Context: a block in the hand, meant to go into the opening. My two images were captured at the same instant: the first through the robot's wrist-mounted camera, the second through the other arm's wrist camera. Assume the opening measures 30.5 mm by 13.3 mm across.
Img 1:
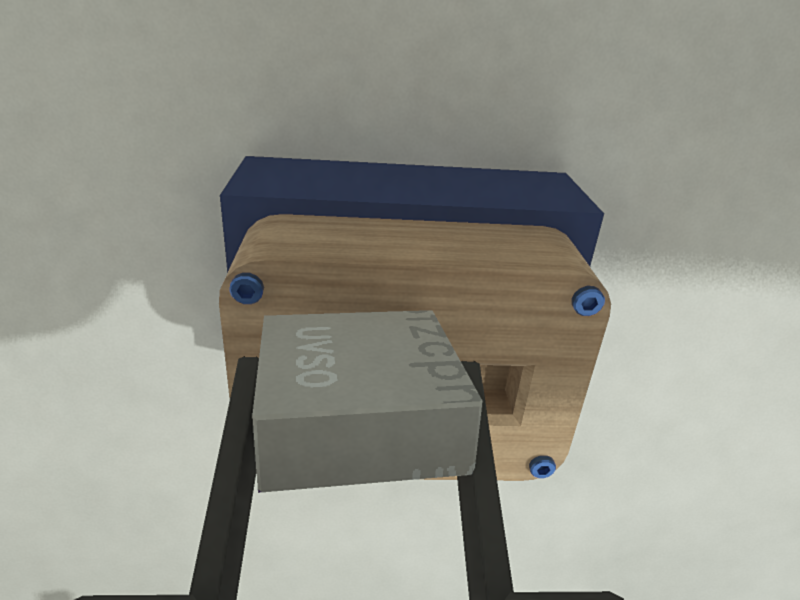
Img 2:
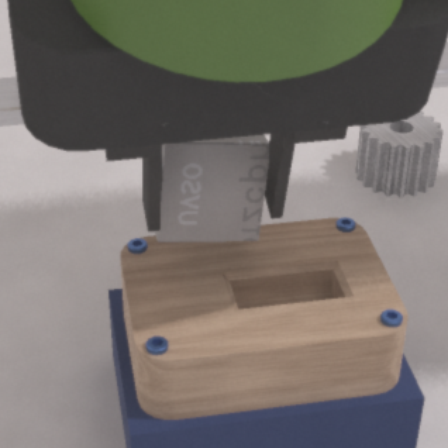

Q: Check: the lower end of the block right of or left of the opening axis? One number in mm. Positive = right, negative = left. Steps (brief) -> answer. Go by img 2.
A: Leading end at (204, 233), opening at (287, 284)
Gap along the axis ≈ 7.6 mm
Pushed straight in, it lands at (204, 254)
Its miss has a component of 83.5 px left
Scale that way ≈ 3.5 px/mm
Offset = 83.5 / 3.5 = 23.9 mm
Final answer: -23.9
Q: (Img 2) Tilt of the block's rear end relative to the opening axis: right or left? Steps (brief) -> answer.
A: Leading end at (204, 233)
20 mm back along its center line: (211, 169)
If it were straight, that would be at (204, 174)
The difference has a component of 6.2 px right
At about 3.6 px/mm, that's 6.2 / 3.6 = 1.7 mm
Its rear end leans asin(1.7 / 20) = 5° that way, so its leading end points left
Final answer: Right
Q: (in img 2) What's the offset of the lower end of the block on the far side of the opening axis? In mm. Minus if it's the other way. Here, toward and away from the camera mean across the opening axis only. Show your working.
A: Img 2: leading end at (204, 233), opening at (287, 284)
Img 1: leading end at (349, 342), opening at (448, 394)
Let g be the gap along the axis, d the offset away from img 2's camera, and s the offset to the right in img 2
s ≈ -23.9 mm
In img 2 it looks 13.2 mm out along the axis: 0.78 g + 0.62 d + 0.03 s = 13.2
In img 1 it looks -11.9 mm out along the axis: 0.65 g - 0.68 d + 0.34 s = -11.9
Solving: g = 7.6 mm, d = 12.8 mm
Final answer: 12.8
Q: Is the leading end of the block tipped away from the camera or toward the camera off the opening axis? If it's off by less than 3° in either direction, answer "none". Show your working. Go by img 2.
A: If it were straight, the block would be seen about 54° from end-on
It's seen about 63° from end-on
Its rear end leans 63 - 54 = 9° away from the camera, so its leading end points toward the camera
Final answer: Toward
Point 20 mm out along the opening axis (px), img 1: (461, 468)
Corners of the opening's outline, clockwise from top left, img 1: (376, 367), (525, 371), (514, 420), (373, 417)
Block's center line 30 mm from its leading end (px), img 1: (370, 447)
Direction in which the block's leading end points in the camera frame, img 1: [-0.17, -0.39, 0.91]
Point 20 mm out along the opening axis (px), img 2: (290, 226)
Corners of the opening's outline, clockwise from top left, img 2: (229, 275), (333, 264), (346, 293), (238, 305)
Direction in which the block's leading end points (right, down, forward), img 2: [-0.09, 0.89, 0.45]
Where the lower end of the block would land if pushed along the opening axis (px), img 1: (351, 319)
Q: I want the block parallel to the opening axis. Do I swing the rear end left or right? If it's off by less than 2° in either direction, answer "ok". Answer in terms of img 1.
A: Left
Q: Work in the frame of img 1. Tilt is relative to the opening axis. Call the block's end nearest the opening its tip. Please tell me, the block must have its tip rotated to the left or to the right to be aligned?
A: To the right.
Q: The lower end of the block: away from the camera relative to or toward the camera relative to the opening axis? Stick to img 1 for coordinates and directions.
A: Toward
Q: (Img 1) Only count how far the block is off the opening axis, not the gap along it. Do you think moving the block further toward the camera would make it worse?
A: Yes
